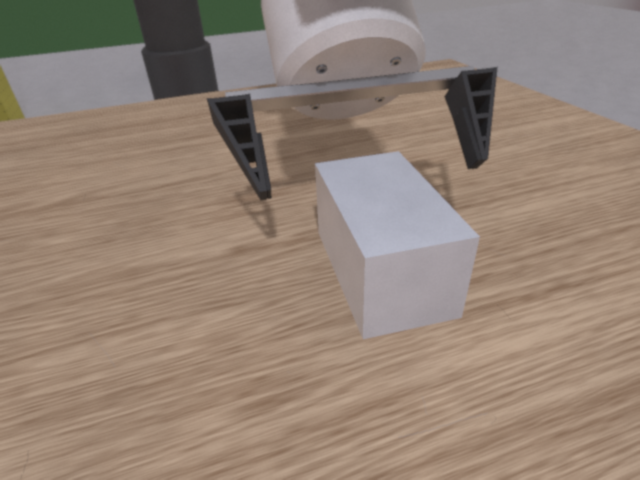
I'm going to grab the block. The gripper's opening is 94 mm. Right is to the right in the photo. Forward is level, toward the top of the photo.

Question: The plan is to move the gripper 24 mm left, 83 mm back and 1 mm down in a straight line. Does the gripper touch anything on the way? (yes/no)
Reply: yes
